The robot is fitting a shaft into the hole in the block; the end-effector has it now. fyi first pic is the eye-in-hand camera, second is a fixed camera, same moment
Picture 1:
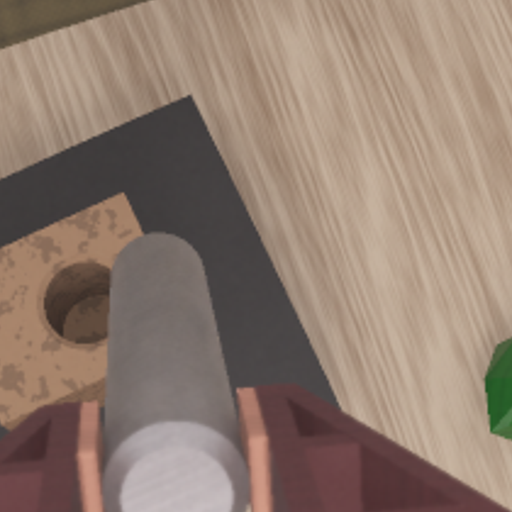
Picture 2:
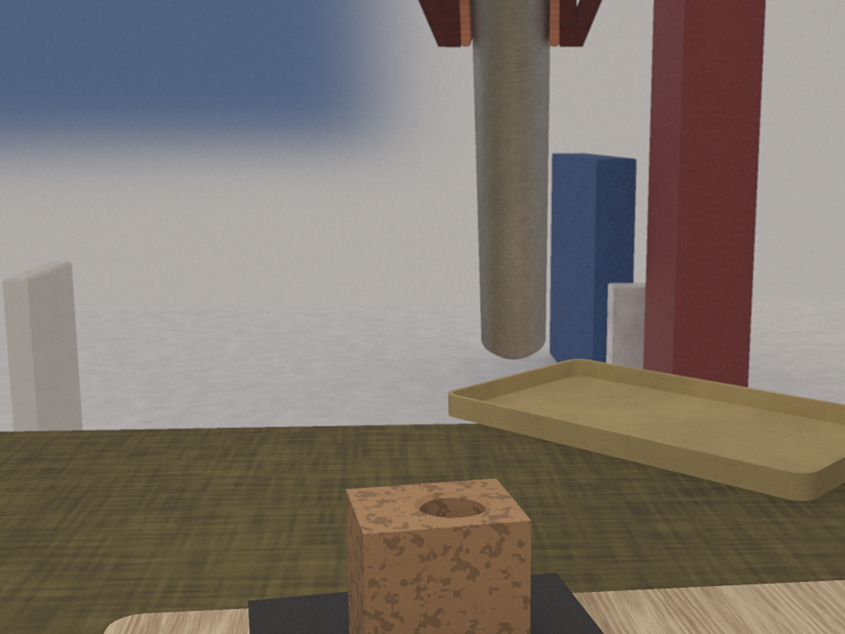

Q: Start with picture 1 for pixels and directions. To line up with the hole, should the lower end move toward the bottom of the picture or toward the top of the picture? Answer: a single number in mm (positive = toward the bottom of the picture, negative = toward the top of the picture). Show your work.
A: Lower end at (157, 275), hole at (85, 301)
Gap along the axis ≈ 43.2 mm
Pushed straight in, it lands at (165, 318)
Its miss has a component of 17.1 px toward the bottom of the picture
Scale that way ≈ 4.93 px/mm
Offset = 17.1 / 4.93 = 3.5 mm
=> -3.5
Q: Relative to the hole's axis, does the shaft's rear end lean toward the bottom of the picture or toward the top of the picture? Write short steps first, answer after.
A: Lower end at (157, 275)
50 mm back along its center line: (165, 369)
If it were straight, that would be at (144, 200)
The difference has a component of 162.3 px toward the bottom of the picture
At about 7.44 px/mm, that's 162.3 / 7.44 = 21.8 mm
Its rear end leans asin(21.8 / 50) = 26° that way, so its lower end points toward the top of the picture
=> Down
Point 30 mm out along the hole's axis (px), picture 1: (70, 271)
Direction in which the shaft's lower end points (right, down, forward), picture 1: [-0.07, -0.39, 0.92]
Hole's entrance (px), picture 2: (452, 504)
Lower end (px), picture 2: (513, 344)
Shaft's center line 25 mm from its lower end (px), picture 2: (512, 258)
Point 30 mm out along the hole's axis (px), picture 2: (452, 390)
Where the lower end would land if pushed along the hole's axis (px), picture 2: (512, 513)
